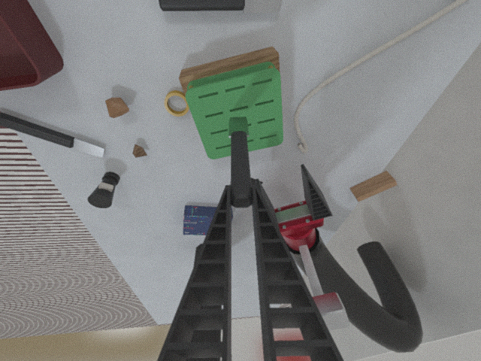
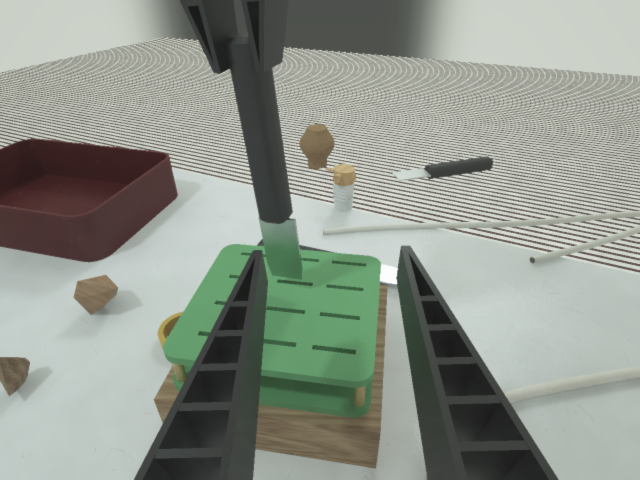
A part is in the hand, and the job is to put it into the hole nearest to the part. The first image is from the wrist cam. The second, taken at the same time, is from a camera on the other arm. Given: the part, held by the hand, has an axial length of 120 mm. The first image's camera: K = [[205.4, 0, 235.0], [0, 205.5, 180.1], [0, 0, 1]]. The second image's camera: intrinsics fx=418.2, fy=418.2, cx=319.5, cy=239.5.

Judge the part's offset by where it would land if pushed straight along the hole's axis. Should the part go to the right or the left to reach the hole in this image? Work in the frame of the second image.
The right

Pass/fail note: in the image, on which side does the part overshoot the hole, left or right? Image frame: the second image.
Left

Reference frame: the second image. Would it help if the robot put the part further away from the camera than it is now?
Yes

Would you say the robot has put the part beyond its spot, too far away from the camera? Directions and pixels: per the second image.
No

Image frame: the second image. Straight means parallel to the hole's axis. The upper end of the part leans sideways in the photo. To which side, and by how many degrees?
Left, 4°

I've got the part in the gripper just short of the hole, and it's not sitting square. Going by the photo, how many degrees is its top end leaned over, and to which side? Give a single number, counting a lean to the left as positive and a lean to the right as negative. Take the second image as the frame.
4°

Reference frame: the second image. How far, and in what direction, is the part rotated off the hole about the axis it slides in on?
10 degrees clockwise

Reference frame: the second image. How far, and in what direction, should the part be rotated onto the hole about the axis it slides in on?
10 degrees counterclockwise
